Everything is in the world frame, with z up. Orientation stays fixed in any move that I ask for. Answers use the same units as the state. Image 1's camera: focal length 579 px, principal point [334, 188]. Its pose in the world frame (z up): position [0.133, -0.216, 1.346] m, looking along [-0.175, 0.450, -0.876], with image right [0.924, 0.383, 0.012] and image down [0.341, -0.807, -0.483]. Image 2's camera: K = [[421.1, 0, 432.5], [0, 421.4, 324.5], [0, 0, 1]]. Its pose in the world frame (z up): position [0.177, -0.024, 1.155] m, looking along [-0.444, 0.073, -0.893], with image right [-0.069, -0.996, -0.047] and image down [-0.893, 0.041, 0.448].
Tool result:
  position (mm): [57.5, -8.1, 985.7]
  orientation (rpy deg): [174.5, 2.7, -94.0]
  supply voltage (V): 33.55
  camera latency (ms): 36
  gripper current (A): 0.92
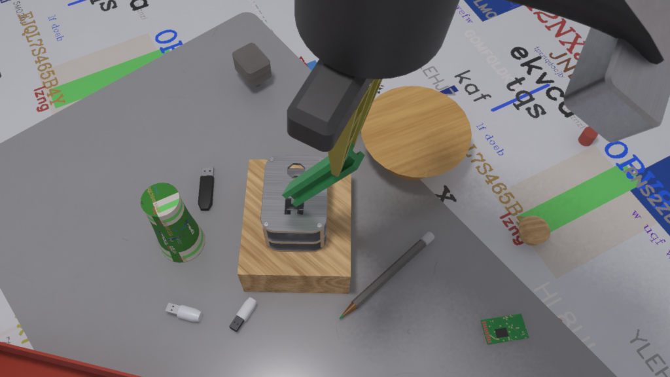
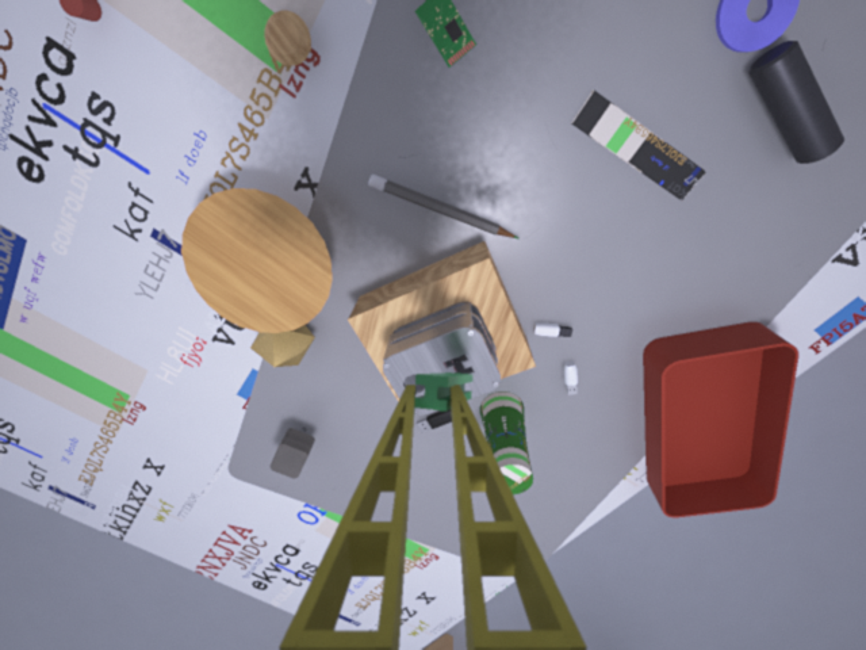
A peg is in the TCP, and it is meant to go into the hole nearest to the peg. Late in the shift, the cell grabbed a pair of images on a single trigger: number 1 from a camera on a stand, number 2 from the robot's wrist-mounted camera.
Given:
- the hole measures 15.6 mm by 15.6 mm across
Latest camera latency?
36 ms
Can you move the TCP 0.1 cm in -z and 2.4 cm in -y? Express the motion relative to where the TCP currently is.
[0.0, -24.0, -1.0]
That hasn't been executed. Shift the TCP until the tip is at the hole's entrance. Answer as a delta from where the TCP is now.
[-0.3, 0.7, -21.6]
